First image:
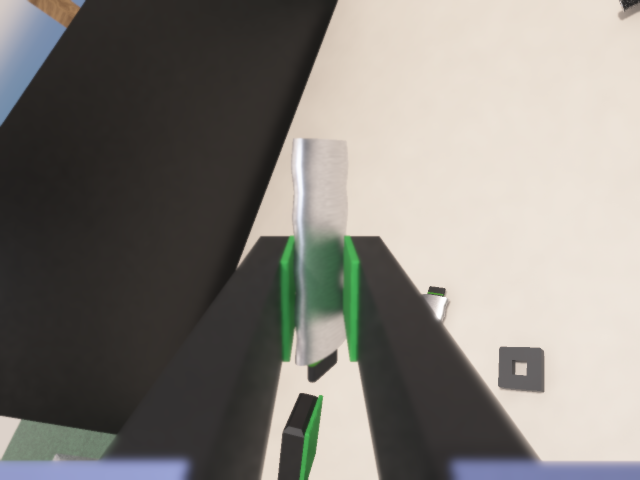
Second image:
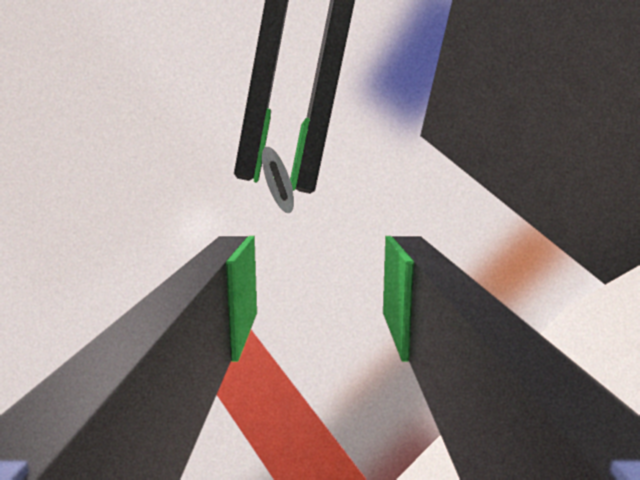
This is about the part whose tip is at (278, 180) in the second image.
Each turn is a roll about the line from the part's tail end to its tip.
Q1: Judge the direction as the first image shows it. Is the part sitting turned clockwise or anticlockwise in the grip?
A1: clockwise
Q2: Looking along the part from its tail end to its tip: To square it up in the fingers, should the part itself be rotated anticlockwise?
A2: yes
